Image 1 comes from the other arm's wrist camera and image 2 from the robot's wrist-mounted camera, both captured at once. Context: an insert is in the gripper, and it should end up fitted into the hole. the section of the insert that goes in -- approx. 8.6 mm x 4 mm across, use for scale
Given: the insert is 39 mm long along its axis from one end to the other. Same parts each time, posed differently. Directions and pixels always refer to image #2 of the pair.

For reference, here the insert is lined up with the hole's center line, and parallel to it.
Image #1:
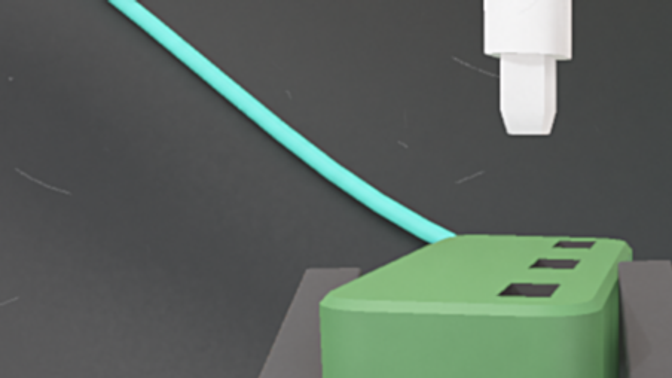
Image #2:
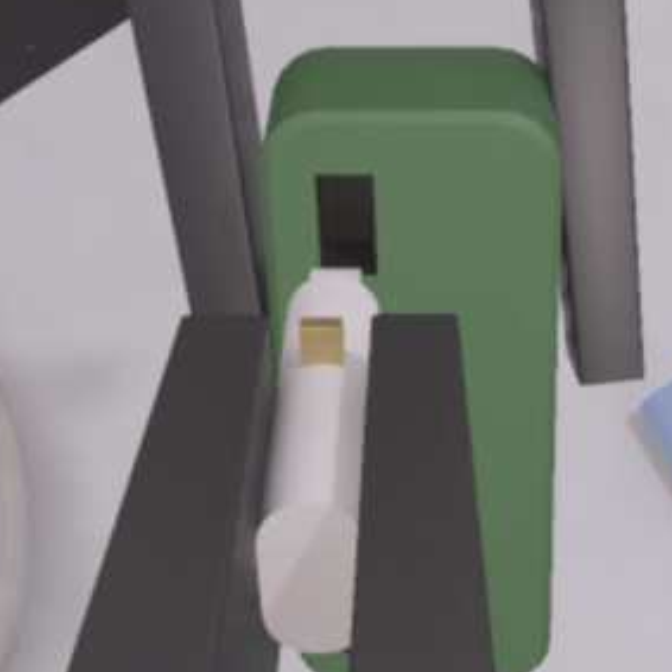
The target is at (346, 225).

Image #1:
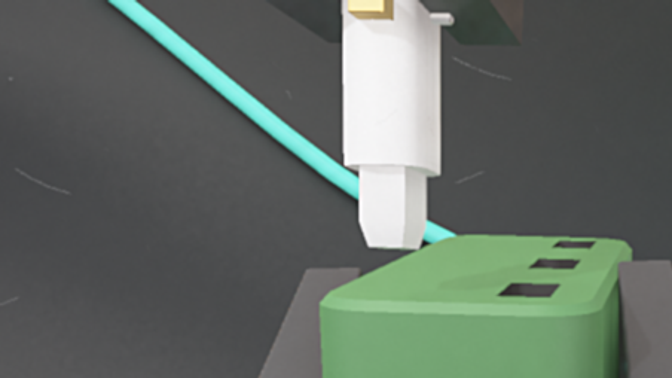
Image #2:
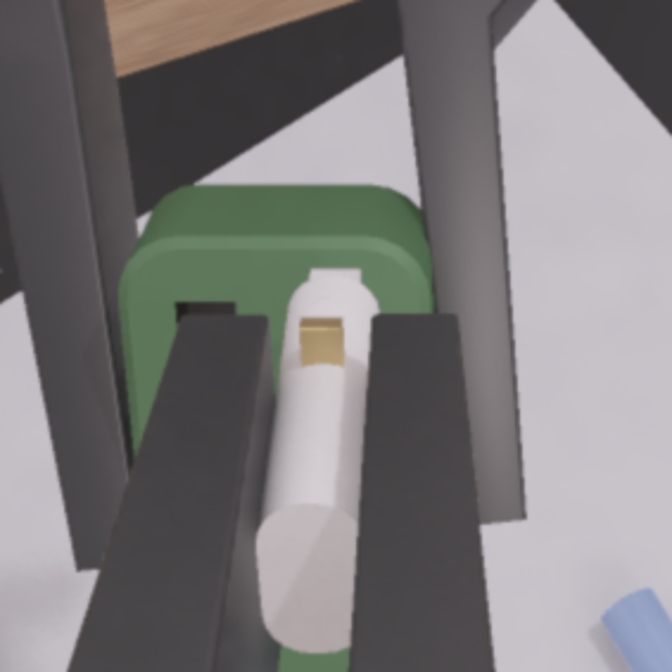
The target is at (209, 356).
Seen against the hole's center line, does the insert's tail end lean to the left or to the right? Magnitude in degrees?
3 deg right

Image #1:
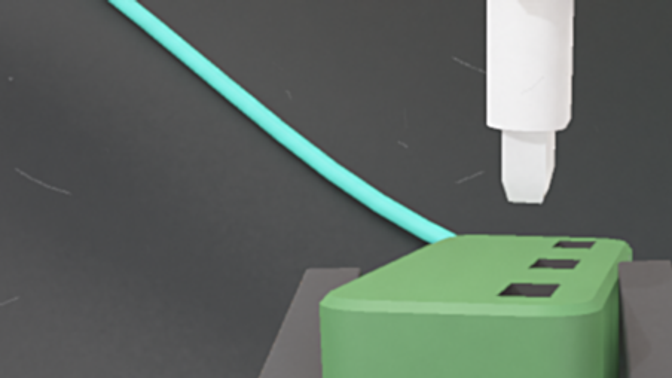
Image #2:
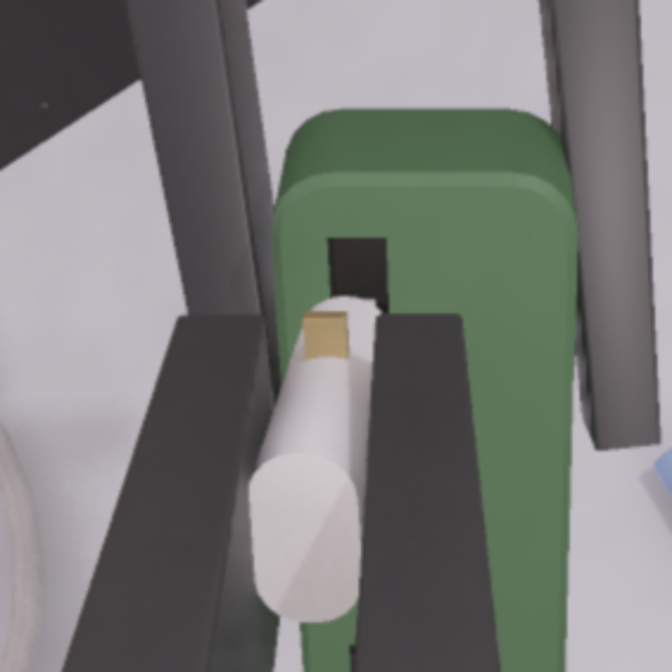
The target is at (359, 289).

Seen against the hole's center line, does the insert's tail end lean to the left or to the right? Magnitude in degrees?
3 deg left

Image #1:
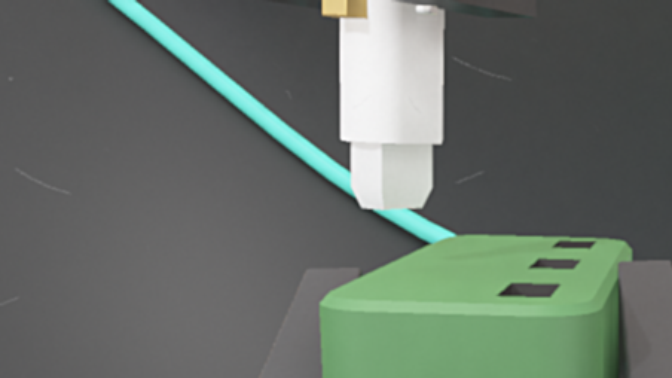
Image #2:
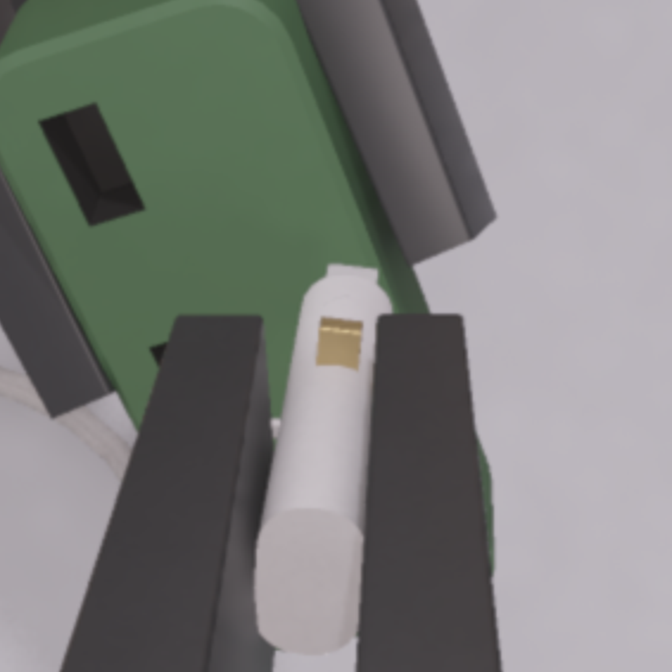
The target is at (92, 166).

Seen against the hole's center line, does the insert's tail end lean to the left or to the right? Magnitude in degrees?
2 deg left
